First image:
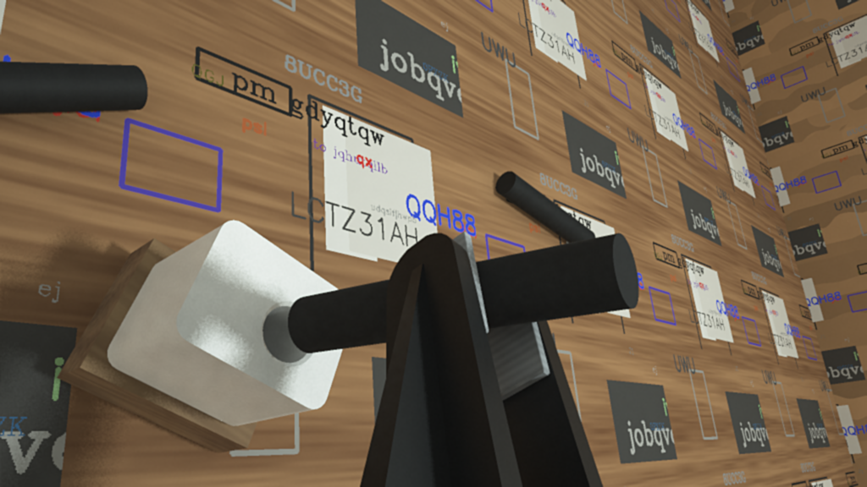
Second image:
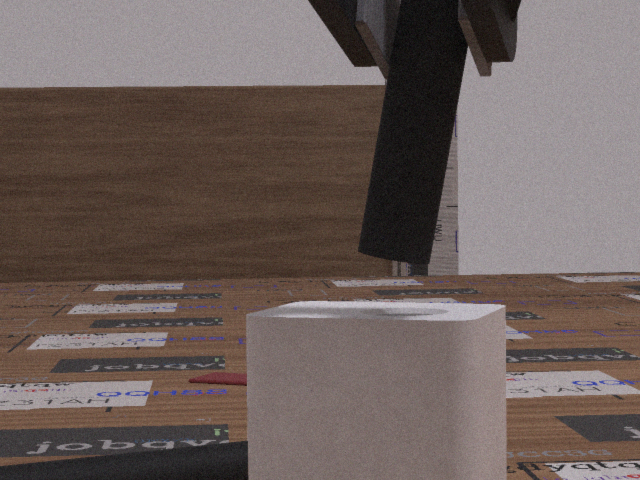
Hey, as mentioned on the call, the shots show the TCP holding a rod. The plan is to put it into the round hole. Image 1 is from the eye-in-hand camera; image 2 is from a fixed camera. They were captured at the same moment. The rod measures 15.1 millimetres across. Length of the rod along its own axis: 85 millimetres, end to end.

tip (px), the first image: (308, 324)
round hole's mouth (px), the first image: (290, 333)
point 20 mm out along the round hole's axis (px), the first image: (335, 317)
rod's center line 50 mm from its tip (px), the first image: (471, 296)
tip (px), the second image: (393, 257)
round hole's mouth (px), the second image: (404, 311)
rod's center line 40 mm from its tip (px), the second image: (427, 65)
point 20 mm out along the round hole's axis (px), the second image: (403, 215)
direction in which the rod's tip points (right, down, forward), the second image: [-0.17, 0.98, 0.09]
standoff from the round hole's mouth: 11 mm
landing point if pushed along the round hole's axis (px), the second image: (394, 312)
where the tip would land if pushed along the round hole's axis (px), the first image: (283, 333)

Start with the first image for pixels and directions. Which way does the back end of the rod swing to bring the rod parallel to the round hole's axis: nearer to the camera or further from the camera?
nearer

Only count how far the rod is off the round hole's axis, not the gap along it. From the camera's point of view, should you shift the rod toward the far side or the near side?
The far side

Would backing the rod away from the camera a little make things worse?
No
